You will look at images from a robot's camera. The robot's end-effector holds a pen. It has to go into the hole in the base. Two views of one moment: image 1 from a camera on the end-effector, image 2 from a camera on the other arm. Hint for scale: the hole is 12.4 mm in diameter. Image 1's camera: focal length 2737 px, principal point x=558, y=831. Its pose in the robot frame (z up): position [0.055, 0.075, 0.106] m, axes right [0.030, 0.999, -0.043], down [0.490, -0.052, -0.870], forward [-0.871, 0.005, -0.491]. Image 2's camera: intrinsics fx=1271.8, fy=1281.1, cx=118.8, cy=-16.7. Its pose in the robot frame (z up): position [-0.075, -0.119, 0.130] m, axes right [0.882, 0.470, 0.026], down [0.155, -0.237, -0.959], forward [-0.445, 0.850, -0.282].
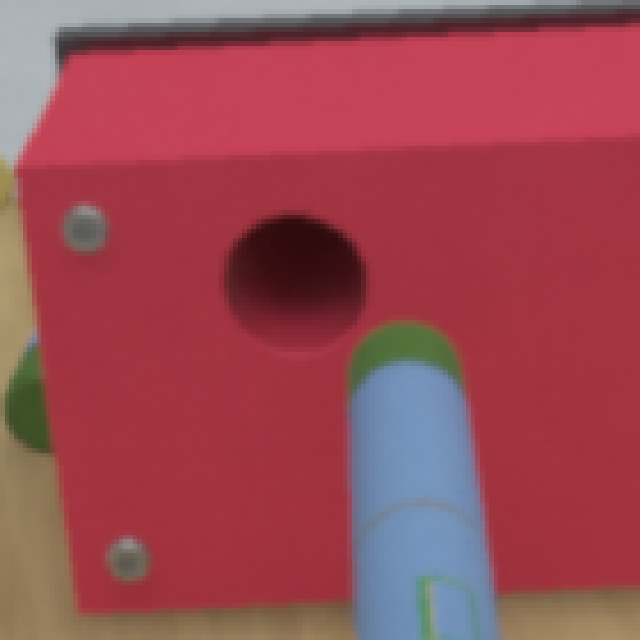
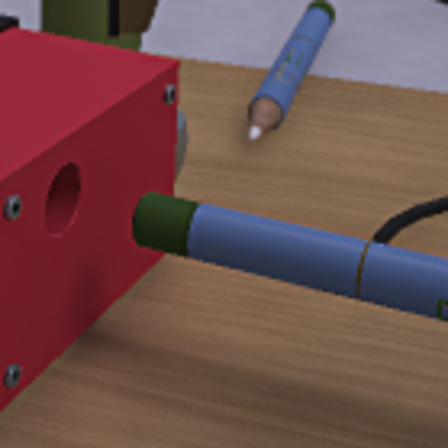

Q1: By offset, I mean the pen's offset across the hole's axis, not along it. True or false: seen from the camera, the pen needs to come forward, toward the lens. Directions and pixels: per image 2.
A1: True

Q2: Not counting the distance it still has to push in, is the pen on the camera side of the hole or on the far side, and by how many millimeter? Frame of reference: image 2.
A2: On the far side, 10.5 mm.

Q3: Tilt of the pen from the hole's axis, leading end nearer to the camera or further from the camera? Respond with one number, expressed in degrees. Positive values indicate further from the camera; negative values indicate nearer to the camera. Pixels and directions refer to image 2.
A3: -2

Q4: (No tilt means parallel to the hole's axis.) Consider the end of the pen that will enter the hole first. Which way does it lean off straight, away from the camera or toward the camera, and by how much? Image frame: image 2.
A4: Toward the camera, 2°

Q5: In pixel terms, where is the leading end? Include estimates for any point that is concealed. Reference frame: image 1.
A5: x=404, y=373

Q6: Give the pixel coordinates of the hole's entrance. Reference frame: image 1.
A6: x=295, y=286

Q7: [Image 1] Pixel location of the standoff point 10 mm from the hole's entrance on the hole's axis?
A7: x=289, y=323

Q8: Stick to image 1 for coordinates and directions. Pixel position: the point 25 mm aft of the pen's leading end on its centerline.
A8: x=414, y=483

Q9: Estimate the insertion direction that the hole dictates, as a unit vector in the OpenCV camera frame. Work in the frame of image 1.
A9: [-0.03, -0.49, 0.87]

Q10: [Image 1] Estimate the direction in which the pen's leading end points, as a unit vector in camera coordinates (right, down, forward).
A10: [-0.08, -0.48, 0.87]

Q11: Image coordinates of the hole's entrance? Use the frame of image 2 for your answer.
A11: x=64, y=199

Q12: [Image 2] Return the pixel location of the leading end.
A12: x=140, y=217

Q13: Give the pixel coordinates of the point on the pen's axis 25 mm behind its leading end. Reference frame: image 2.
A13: x=274, y=249

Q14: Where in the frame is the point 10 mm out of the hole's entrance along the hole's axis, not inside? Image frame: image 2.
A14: x=114, y=213

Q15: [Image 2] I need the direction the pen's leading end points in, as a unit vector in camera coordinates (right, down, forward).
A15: [-0.90, -0.14, 0.40]

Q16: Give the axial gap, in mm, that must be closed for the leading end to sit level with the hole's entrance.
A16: 10.3 mm

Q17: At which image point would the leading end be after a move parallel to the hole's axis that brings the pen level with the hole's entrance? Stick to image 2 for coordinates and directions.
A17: x=89, y=204

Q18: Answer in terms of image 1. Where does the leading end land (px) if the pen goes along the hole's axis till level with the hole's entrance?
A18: x=406, y=332

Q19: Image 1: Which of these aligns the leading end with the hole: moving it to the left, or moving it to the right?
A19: left

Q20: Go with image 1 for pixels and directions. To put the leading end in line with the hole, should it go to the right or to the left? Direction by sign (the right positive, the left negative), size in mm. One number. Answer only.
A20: -10.1

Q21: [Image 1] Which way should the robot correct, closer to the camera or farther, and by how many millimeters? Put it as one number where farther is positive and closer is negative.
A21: -2.9 mm

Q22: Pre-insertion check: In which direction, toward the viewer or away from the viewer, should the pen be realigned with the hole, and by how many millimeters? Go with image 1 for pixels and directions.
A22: Toward the viewer, 2.9 mm

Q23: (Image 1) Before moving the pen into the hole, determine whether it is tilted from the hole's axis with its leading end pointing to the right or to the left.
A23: left

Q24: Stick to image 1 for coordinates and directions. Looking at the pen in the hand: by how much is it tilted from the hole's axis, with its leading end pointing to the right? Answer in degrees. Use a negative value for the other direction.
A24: -3

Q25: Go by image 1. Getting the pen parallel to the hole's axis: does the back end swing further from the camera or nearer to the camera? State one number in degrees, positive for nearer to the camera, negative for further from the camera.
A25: -1
